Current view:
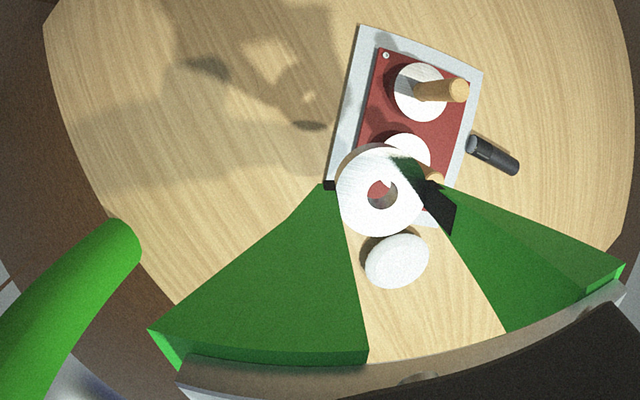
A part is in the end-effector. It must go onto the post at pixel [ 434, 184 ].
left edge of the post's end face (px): [425, 184]
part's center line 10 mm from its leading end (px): [380, 191]
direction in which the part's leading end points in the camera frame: [0.00, -0.37, 0.93]
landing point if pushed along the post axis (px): [374, 183]
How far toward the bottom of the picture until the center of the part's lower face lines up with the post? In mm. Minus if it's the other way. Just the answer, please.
0.3
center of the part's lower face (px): [376, 184]
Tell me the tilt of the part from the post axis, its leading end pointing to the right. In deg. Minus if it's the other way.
2
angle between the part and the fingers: 0°
